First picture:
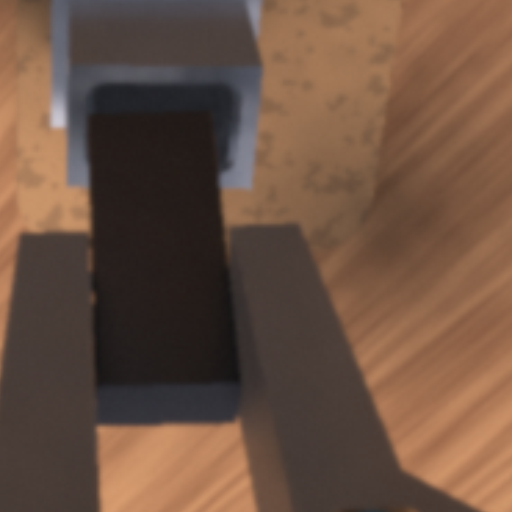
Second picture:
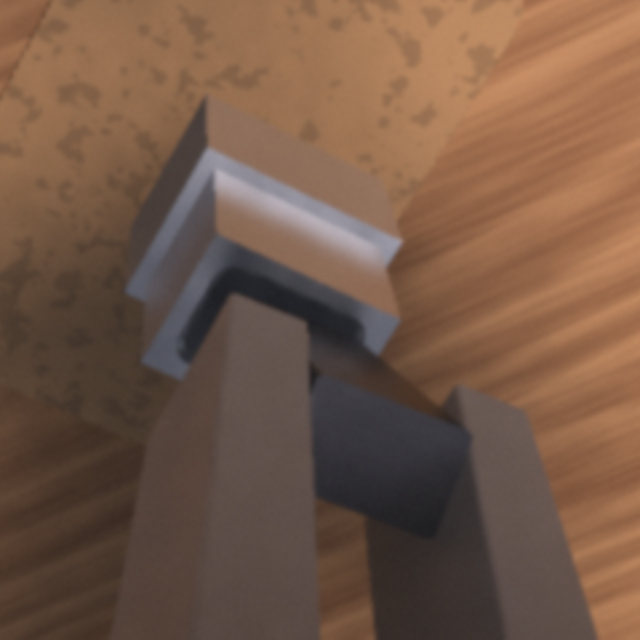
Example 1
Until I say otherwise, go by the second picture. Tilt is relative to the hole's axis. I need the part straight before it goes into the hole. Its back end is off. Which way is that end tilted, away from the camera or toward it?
Toward the camera.
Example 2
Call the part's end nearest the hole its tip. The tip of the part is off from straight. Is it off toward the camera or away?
away
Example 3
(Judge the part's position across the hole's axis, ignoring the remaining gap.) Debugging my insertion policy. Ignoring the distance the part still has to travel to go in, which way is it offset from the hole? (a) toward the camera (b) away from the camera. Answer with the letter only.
b
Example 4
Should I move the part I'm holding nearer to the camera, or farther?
I should move it nearer.
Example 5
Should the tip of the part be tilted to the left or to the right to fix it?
The tip should be tilted to the right.
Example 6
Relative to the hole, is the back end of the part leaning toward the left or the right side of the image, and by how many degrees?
Toward the right side, 11 degrees
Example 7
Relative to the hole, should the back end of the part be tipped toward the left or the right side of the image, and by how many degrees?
Toward the left side, 11 degrees
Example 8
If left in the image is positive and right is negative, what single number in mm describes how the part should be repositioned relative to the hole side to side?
+1.3 mm
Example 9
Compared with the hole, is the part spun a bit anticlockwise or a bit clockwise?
anticlockwise
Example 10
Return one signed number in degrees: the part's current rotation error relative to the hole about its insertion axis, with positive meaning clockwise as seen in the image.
-3
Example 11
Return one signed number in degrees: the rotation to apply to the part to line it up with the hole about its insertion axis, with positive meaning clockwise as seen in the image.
3
